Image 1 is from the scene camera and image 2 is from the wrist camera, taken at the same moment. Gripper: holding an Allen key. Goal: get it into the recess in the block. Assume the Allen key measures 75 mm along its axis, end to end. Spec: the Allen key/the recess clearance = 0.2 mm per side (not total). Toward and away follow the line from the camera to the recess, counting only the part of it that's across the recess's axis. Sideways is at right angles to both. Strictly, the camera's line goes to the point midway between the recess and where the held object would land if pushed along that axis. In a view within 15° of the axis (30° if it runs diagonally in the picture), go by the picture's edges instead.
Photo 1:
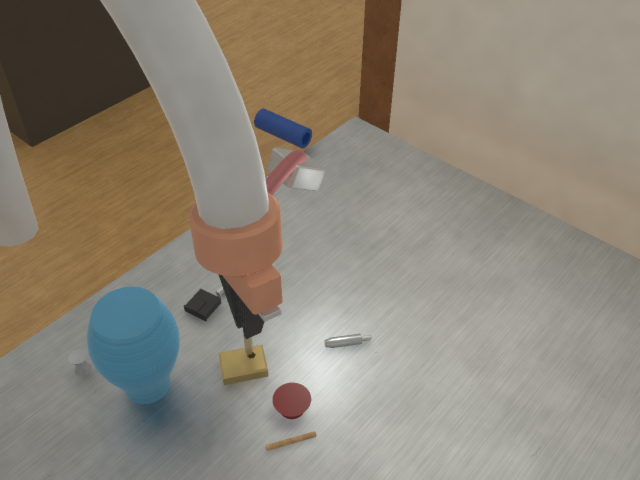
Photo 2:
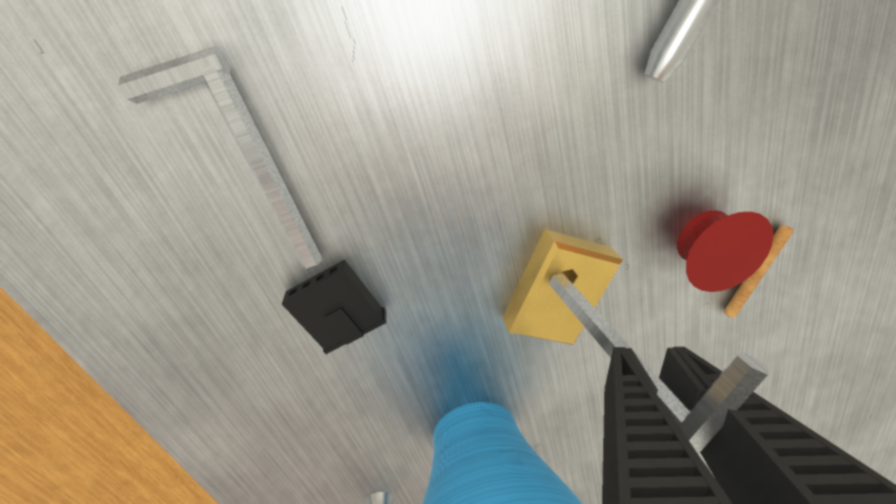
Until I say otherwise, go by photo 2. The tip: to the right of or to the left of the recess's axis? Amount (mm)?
left, 3.7 mm
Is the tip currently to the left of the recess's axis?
yes
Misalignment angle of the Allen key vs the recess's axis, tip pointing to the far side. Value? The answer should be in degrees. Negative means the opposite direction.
-7
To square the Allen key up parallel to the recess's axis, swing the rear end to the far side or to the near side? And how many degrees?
near side, 7°
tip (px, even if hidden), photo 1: (249, 351)
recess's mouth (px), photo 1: (251, 355)
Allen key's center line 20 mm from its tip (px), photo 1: (248, 342)
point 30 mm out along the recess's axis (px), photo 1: (249, 336)
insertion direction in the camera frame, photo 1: [-0.01, 0.71, 0.71]
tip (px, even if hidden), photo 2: (557, 280)
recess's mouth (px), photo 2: (567, 278)
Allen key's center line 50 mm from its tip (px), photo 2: (639, 374)
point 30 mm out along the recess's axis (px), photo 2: (602, 326)
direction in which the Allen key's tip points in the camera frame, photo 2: [-0.28, -0.50, 0.82]
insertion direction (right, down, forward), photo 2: [-0.15, -0.47, 0.87]
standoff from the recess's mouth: 0.6 mm
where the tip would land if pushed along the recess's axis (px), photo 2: (556, 279)
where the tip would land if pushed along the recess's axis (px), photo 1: (249, 352)
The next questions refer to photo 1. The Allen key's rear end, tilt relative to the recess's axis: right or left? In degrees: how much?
0°
